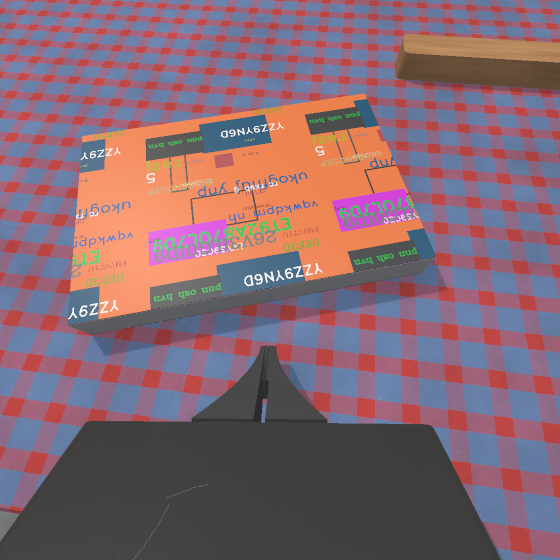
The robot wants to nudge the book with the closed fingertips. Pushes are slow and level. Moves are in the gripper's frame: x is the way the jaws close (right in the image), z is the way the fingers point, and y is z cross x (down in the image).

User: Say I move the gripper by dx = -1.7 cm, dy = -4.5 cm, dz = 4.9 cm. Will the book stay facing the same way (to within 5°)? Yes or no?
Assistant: Yes
